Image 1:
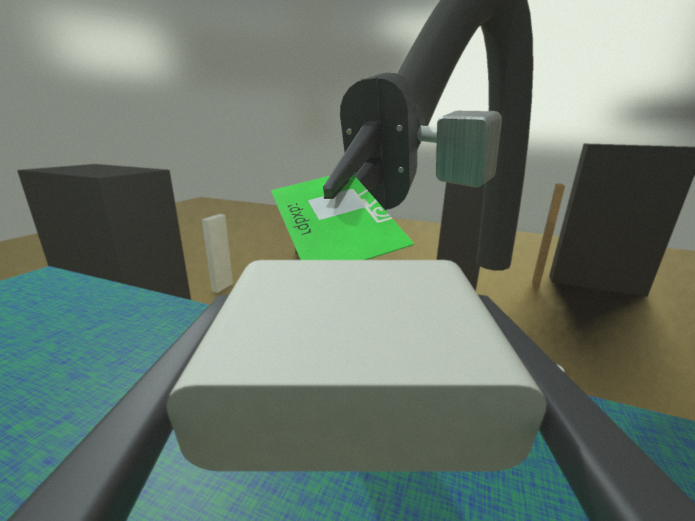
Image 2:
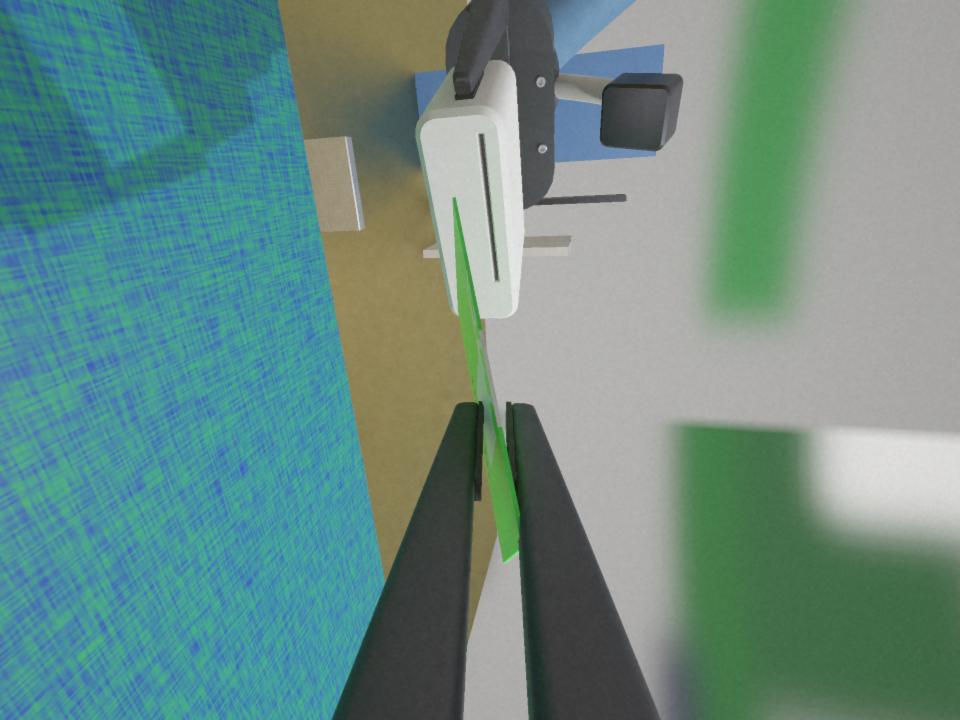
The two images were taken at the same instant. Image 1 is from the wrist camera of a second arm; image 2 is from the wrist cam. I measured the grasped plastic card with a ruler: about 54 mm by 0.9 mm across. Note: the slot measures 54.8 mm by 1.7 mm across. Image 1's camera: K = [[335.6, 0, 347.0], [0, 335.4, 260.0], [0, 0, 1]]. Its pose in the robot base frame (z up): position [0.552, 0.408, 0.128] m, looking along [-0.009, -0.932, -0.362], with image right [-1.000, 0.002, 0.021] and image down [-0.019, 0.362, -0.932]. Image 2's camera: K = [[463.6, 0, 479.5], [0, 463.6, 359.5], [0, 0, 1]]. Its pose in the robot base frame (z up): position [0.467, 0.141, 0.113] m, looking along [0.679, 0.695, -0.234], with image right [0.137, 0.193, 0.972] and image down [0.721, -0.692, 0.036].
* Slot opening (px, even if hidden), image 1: x=368, y=275
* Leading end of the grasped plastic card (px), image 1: x=363, y=260
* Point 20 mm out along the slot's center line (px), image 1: x=366, y=253
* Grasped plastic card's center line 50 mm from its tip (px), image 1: x=329, y=208
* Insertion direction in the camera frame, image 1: [0.00, 0.44, -0.90]
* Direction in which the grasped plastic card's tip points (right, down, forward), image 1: [0.36, 0.61, -0.71]
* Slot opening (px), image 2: x=489, y=216
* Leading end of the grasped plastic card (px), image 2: x=456, y=262
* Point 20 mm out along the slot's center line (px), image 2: x=483, y=245
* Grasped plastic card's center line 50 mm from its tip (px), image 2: x=484, y=412
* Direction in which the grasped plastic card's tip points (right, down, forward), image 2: [-0.17, -0.88, 0.44]
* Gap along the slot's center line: 28.4 mm
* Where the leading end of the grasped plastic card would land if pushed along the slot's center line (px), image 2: x=468, y=219
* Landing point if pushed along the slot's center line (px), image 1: x=366, y=292
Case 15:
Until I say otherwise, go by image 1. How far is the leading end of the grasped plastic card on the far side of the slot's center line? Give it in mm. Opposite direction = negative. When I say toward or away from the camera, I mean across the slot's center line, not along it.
+7.4
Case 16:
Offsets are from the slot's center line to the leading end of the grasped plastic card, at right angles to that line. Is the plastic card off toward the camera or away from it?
away
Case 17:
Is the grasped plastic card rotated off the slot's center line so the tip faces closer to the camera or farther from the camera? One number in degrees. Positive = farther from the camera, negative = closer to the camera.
+17
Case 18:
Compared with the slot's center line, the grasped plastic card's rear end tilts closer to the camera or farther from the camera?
Closer
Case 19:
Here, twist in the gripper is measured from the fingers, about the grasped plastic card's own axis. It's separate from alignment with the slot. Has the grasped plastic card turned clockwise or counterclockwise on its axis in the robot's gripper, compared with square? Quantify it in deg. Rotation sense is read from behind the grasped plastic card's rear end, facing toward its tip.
Clockwise, 1°
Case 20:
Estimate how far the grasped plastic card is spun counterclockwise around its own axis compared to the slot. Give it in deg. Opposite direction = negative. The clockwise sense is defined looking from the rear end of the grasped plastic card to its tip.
-7
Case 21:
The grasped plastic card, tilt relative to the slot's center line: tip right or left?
Right
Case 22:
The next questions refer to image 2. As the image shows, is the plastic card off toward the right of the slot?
No
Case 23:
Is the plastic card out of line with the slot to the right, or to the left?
left
